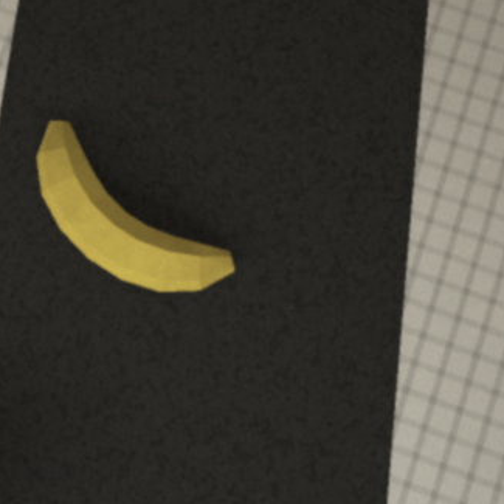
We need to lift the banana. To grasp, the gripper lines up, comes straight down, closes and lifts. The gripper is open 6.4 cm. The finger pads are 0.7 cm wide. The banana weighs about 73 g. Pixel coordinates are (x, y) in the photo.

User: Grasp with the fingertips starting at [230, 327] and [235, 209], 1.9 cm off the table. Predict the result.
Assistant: The fingers miss it, and close on air.
